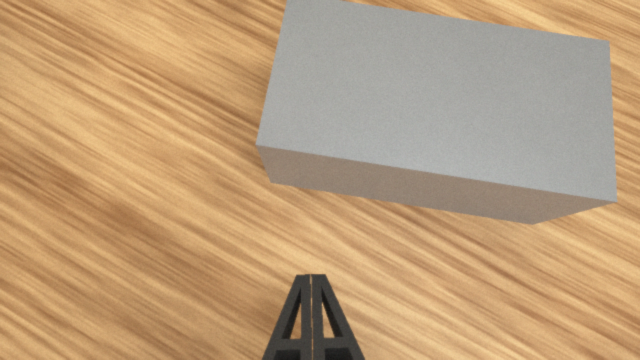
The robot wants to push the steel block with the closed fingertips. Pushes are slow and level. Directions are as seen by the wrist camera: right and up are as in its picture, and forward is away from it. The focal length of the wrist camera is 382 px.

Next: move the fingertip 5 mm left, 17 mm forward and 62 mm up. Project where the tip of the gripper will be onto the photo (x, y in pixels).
(297, 86)

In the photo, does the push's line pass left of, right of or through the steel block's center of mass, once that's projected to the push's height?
Left of it

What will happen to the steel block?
It slides, and turns clockwise by about 30° (seen from above).

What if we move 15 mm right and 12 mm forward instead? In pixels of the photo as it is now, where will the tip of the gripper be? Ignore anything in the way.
(356, 270)

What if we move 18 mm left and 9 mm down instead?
(252, 309)

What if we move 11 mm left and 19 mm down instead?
(275, 343)

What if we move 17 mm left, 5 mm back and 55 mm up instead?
(250, 89)

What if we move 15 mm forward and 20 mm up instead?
(312, 209)

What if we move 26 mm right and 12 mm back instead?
(406, 292)
